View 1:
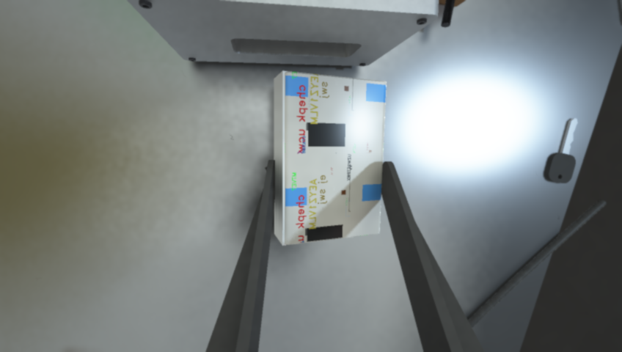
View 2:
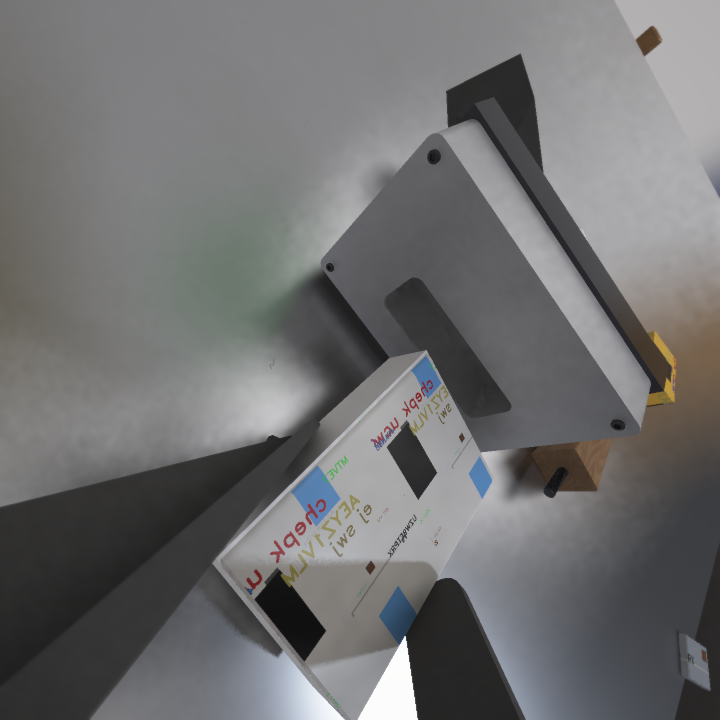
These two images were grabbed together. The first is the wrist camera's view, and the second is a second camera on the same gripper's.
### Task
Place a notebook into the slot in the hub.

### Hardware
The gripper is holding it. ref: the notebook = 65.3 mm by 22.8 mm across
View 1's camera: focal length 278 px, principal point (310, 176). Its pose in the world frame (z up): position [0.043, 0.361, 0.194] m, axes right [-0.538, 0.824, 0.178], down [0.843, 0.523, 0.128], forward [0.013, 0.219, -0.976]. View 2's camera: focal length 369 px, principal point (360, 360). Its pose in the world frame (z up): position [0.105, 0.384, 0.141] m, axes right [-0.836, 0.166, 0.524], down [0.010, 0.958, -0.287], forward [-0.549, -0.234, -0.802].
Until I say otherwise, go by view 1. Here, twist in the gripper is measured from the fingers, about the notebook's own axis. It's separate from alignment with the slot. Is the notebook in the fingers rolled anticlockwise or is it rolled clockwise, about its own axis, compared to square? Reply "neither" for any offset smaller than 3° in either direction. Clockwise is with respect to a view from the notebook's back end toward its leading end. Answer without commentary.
Clockwise
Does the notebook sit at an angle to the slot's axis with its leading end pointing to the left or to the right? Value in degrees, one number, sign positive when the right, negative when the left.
1.7
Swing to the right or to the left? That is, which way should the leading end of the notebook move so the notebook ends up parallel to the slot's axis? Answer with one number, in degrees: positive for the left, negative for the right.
1.7
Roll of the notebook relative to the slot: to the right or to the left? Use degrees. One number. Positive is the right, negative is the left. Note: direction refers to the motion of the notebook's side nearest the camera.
10.0
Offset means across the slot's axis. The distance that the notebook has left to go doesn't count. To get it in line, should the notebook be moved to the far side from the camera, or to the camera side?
To the camera side, 15.3 mm.
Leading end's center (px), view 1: (331, 80)
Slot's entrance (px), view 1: (296, 48)
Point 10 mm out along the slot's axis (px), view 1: (297, 68)
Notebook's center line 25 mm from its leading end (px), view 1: (330, 122)
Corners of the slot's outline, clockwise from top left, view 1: (229, 37), (363, 43), (349, 57), (234, 53)
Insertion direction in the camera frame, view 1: [-0.02, -0.99, -0.13]
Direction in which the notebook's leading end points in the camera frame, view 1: [0.01, -0.99, -0.13]
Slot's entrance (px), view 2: (445, 353)
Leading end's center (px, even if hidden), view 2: (442, 419)
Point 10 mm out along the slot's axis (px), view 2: (433, 366)
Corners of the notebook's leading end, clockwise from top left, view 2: (389, 358), (427, 350), (494, 480), (454, 475)
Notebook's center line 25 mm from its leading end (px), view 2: (410, 459)
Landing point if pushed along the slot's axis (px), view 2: (456, 399)
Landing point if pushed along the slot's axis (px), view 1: (331, 56)
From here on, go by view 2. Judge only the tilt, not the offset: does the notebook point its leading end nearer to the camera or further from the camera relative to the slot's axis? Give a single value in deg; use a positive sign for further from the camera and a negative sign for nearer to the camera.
0.8
